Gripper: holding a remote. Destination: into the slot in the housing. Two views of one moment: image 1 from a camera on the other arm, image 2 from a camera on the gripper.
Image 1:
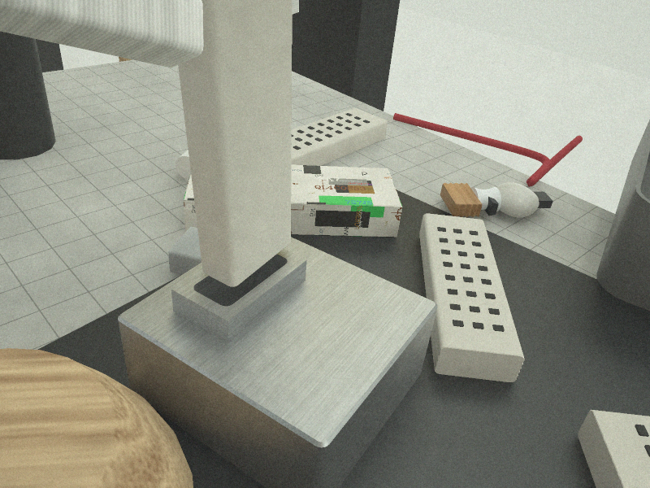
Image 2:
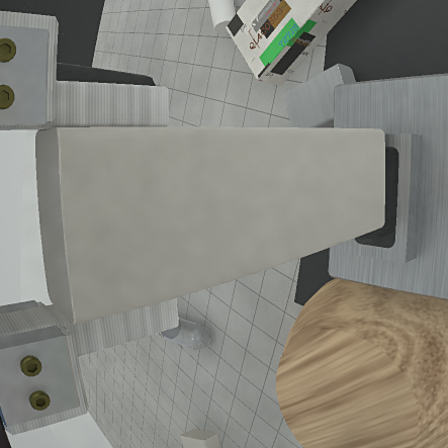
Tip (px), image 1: (248, 255)
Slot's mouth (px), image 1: (242, 273)
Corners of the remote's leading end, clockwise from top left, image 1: (199, 271), (261, 226), (293, 241), (233, 289)
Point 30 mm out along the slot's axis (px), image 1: (242, 210)
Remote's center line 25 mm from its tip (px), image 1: (245, 205)
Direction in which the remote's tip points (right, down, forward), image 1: [-0.04, 0.79, 0.61]
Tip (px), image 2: (365, 178)
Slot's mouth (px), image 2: (376, 196)
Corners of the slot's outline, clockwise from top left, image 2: (357, 146), (399, 146), (394, 249), (353, 242)
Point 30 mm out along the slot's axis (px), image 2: (334, 201)
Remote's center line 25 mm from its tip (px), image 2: (329, 184)
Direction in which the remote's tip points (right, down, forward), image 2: [0.71, -0.03, 0.70]
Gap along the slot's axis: 3.5 mm
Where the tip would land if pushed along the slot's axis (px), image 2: (370, 178)
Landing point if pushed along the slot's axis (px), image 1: (248, 262)

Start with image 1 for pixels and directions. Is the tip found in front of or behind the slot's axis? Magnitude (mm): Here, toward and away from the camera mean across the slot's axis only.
Behind, 7.6 mm

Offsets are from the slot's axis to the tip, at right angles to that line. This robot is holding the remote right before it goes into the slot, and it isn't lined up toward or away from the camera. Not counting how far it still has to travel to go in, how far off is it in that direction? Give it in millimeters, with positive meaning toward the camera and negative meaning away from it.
-7.6 mm

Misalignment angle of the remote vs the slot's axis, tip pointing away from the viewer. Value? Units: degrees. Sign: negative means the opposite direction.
3

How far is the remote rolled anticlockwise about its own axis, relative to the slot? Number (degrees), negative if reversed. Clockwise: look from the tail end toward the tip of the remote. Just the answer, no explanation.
0

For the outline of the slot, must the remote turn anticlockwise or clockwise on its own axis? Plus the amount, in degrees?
0 deg

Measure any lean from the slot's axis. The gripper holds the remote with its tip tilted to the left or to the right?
The tip is tilted to the right.

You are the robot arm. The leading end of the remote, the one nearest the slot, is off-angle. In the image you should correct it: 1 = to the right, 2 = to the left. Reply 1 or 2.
2
